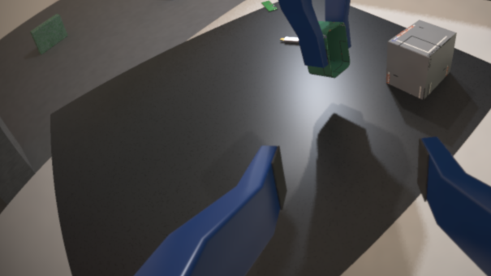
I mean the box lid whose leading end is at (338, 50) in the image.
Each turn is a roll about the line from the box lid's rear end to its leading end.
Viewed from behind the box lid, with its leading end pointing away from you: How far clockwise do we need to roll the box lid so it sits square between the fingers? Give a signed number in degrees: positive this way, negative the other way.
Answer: 0

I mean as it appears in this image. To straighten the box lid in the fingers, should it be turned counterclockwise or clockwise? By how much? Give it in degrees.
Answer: 0°
